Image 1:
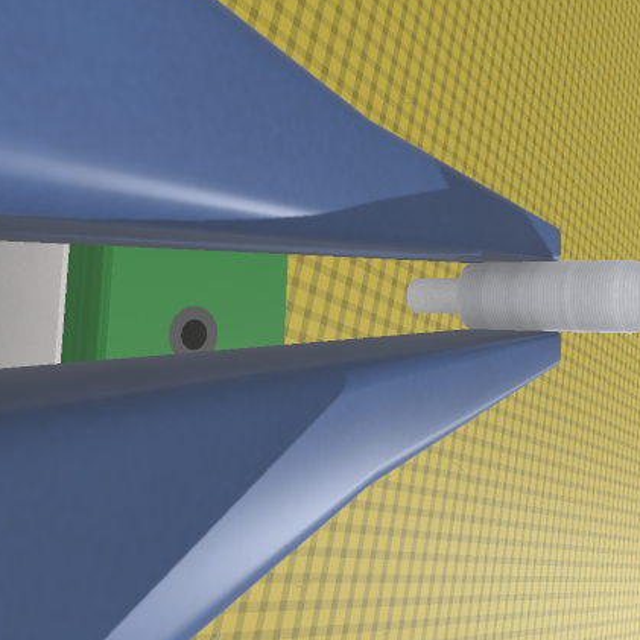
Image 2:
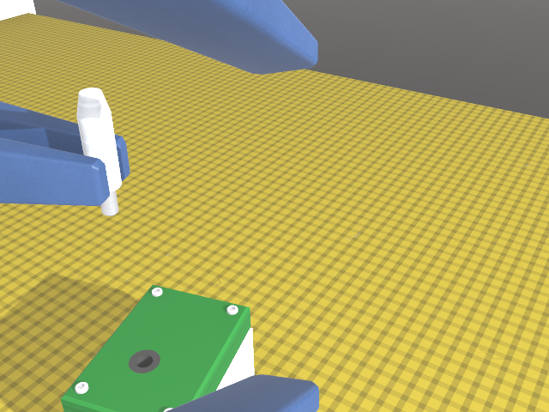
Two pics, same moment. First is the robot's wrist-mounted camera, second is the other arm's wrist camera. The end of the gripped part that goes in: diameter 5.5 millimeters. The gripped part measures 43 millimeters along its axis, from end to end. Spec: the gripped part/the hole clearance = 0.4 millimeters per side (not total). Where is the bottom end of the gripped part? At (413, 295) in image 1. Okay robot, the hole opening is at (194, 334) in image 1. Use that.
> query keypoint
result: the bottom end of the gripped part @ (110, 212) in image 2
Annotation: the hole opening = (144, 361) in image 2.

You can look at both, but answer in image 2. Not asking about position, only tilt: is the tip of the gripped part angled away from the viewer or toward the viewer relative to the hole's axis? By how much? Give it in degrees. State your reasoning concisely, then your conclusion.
Tip at (110, 212)
30 mm back along its center line: (96, 131)
If it were straight, that would be at (95, 130)
The difference has a component of 1.4 px toward the viewer
At about 1.35 px/mm, that's 1.4 / 1.35 = 1.0 mm
Its rear end leans asin(1.0 / 30) = 2° that way, so its tip points away from the viewer
=> 2° away

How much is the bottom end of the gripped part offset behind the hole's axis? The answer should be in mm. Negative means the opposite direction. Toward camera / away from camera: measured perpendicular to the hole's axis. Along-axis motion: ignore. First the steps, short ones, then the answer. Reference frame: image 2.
Image 2: tip at (110, 212), hole at (144, 361)
Image 1: tip at (413, 295), hole at (194, 334)
Let g be the gap along the axis, d the offset away from image 2's camera, and s the offset to the right in image 2
s ≈ -2.1 mm
In image 2 it looks 49.5 mm out along the axis: 0.7 g + 0.71 d = 49.5
In image 1 it looks 31.8 mm out along the axis: 0.62 g - 0.47 d + 0.63 s = 31.8
Solving: g = 60.8 mm, d = 9.8 mm
=> 9.8

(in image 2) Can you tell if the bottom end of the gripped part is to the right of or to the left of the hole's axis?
Left

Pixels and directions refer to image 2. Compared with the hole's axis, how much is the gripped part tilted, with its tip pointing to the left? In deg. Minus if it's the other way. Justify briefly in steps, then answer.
Tip at (110, 212)
30 mm back along its center line: (96, 131)
If it were straight, that would be at (95, 130)
The difference has a component of 1.6 px to the right
At about 3.4 px/mm, that's 1.6 / 3.4 = 0.5 mm
Its rear end leans asin(0.5 / 30) = 1° that way, so its tip points to the left
=> 1
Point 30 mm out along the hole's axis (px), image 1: (302, 335)
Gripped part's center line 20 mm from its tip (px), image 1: (526, 296)
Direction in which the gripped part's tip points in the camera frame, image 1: [-0.88, 0.01, 0.47]
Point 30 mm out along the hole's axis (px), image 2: (133, 300)
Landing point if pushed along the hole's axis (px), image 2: (135, 344)
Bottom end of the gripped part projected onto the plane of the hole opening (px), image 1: (163, 301)

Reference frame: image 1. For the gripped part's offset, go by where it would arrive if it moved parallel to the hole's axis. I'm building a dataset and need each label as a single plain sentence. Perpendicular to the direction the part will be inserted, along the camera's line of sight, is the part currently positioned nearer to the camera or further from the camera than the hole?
It is positioned nearer to the camera.

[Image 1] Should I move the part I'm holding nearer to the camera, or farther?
I should move it farther.

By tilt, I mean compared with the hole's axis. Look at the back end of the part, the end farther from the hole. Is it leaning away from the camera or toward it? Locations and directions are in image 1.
Away
